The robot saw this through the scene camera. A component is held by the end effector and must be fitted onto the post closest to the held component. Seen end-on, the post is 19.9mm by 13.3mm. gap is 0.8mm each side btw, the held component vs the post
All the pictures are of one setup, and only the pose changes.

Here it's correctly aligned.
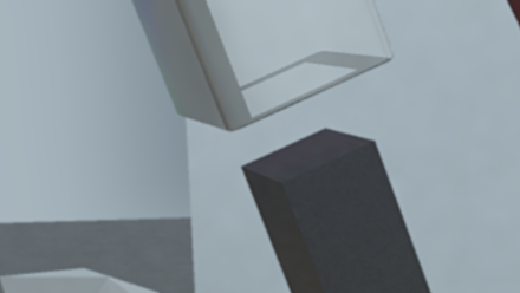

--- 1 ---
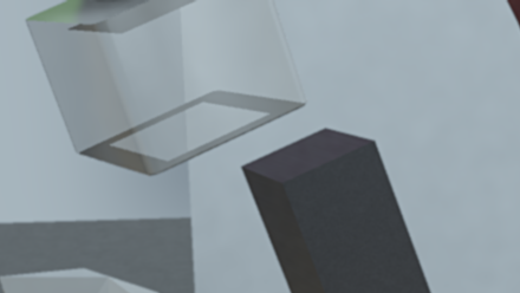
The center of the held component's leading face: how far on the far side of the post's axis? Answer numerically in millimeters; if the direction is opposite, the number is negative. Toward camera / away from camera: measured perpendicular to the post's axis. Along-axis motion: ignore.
-3

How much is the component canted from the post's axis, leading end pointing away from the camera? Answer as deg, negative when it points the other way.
3

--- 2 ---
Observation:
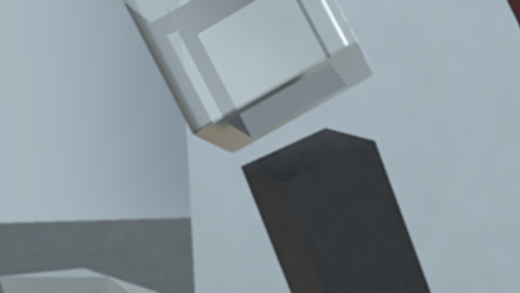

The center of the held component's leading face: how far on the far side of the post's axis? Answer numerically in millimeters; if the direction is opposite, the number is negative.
0

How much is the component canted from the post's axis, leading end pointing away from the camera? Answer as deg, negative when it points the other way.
-20

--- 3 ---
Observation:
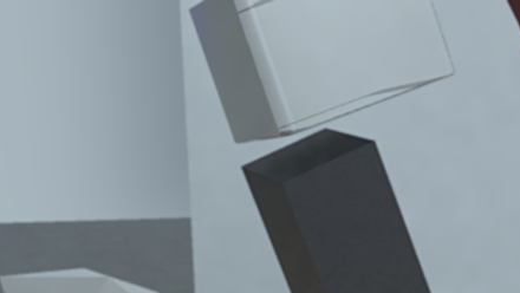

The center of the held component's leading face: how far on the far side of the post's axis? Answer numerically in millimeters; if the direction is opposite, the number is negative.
-1

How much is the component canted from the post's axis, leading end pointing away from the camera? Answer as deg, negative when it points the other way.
-8

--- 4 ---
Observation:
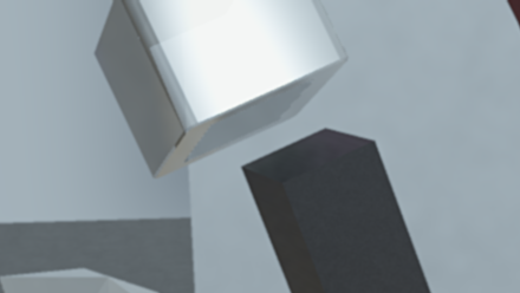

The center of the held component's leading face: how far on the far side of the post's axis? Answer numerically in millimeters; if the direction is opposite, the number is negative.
-1

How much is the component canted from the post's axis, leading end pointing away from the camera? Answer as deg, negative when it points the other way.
-18

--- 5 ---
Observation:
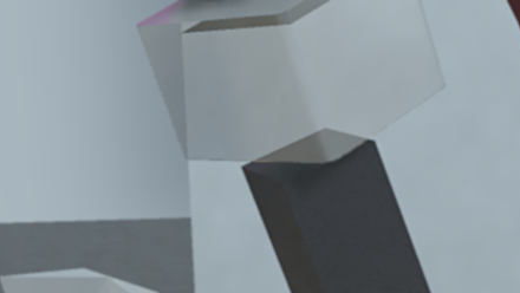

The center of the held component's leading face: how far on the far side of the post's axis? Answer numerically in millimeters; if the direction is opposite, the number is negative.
0

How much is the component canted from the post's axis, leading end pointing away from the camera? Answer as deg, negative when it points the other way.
6

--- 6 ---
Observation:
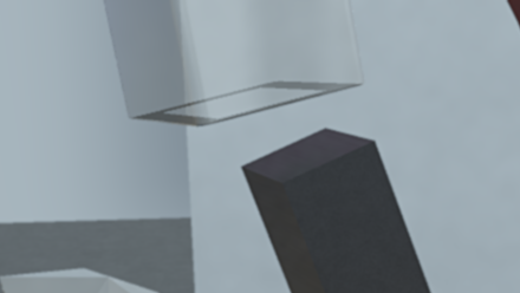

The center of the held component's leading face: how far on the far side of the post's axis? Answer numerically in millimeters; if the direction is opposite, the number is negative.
-2

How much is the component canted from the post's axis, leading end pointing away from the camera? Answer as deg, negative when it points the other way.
-3

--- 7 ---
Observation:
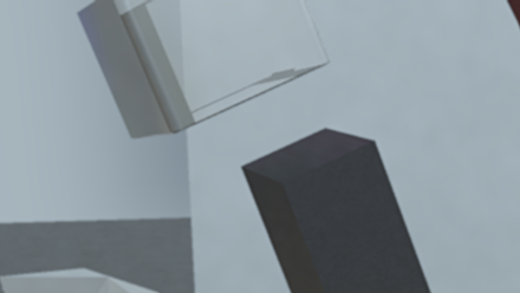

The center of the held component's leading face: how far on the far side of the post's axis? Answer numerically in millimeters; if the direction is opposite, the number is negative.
7

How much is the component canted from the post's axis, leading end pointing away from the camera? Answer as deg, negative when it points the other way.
-6
